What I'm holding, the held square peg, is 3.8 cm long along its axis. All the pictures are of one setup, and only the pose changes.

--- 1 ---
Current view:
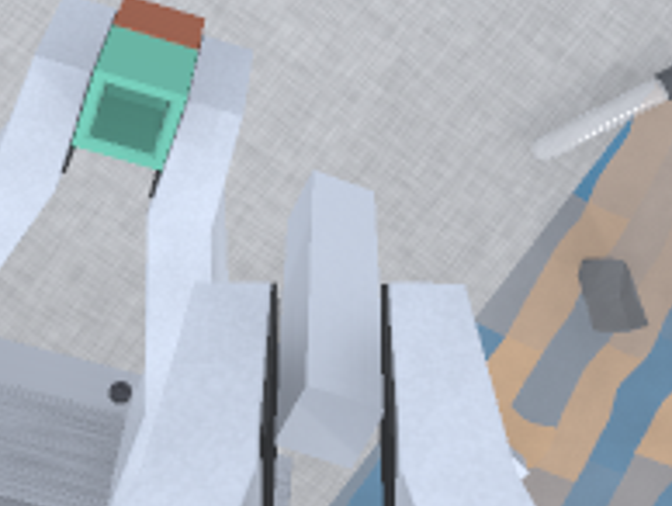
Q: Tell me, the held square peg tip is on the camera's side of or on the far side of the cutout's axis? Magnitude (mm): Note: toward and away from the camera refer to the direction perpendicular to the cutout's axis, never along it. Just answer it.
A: 5 mm to the far side
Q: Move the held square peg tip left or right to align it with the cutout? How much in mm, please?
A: 31 mm left

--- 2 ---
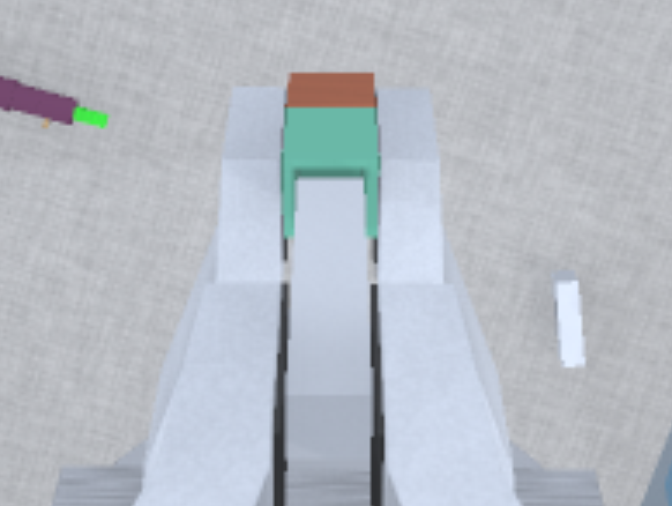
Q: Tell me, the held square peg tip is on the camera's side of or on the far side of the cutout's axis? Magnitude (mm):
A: 0 mm
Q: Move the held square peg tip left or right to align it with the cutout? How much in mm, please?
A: 0 mm

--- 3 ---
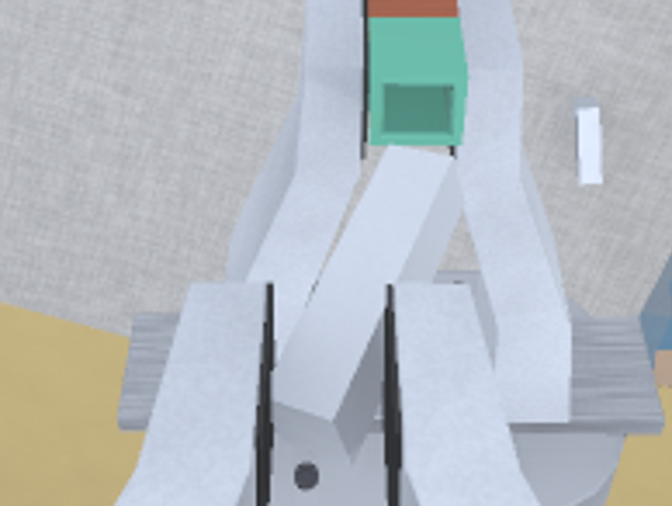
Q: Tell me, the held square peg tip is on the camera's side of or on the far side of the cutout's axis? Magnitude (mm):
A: 2 mm to the far side
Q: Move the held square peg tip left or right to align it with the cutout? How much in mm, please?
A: 1 mm left

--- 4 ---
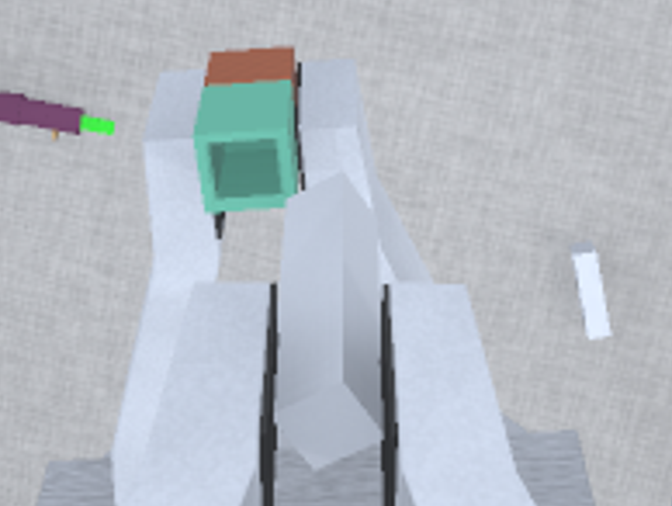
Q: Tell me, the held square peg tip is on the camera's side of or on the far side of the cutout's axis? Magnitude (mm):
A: 3 mm to the far side
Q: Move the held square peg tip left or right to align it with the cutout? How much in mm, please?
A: 13 mm left

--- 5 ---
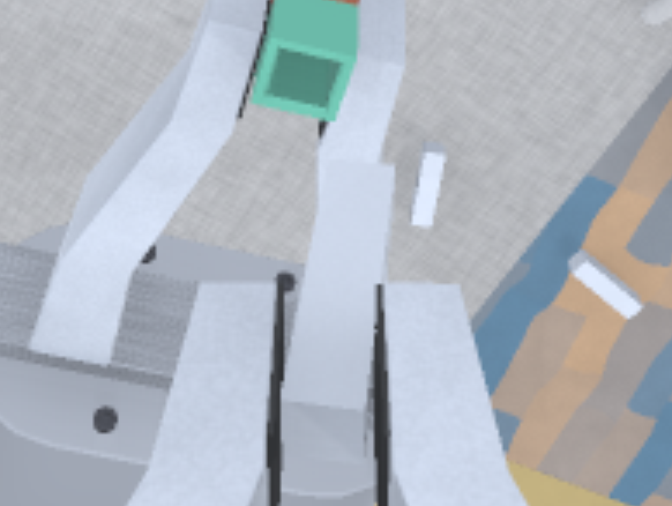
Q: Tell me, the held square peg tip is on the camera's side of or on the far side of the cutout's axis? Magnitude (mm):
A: 3 mm to the far side
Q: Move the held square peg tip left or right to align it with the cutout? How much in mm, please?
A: 10 mm left

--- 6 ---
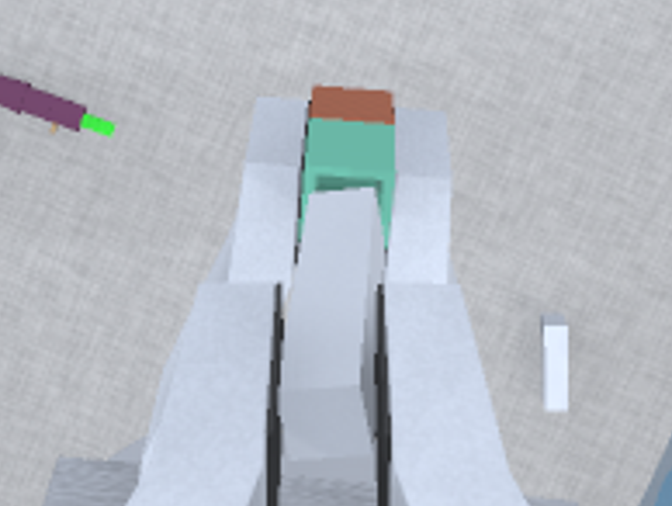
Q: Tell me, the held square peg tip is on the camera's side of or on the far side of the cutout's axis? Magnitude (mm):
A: 4 mm to the camera's side
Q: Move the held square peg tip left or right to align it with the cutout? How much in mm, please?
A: 0 mm

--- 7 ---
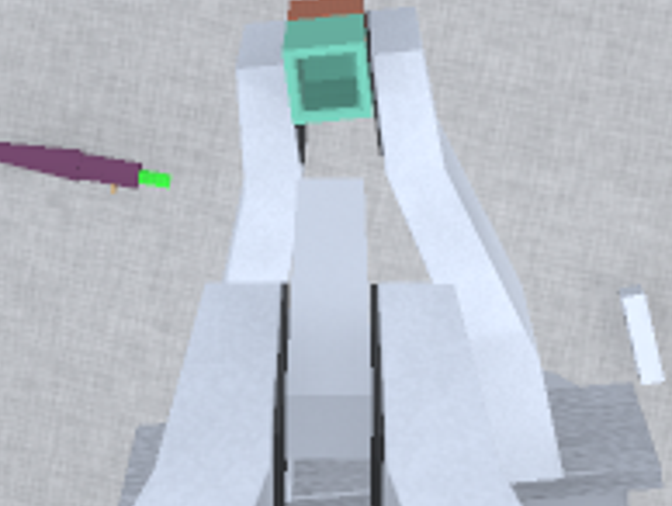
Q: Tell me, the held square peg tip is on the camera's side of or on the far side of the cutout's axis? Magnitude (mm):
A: 5 mm to the far side
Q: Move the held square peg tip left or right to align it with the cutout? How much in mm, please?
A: 1 mm left

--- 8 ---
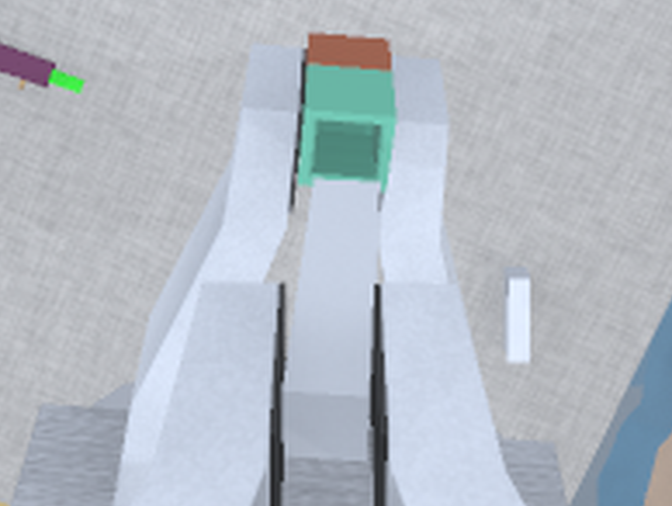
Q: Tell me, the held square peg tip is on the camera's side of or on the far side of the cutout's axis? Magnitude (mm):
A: 2 mm to the far side
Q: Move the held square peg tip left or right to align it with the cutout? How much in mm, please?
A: 0 mm
